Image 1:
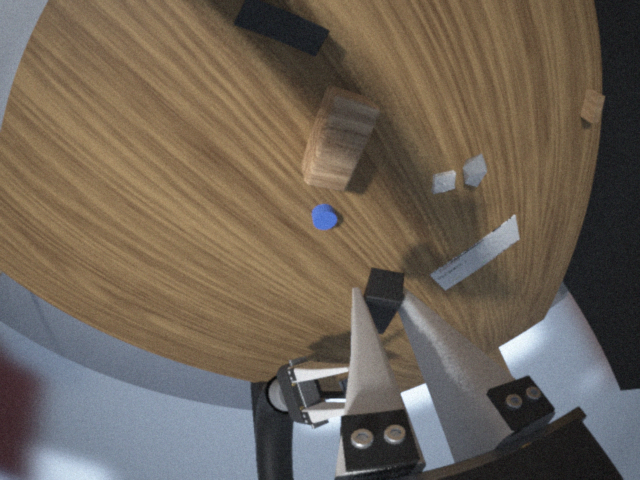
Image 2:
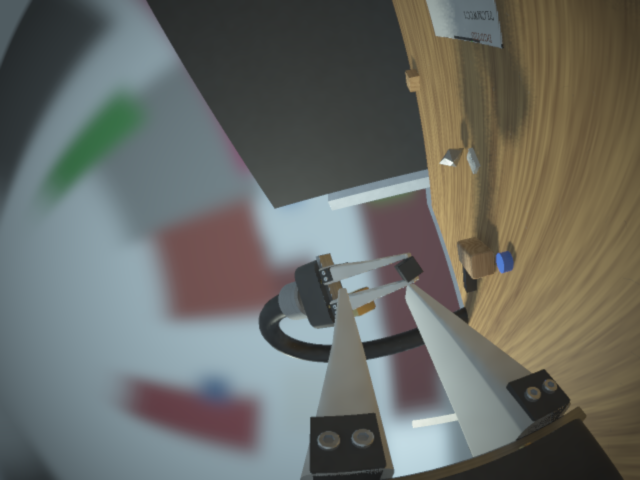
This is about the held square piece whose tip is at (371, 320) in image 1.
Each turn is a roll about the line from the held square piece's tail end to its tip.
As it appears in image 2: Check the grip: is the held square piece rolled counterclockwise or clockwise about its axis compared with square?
counterclockwise

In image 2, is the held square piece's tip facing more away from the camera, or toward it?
toward

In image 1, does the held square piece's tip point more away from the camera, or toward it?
away

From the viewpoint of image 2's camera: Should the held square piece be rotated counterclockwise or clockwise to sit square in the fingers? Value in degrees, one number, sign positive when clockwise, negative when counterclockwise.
15

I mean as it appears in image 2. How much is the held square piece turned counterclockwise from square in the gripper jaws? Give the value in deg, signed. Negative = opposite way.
15
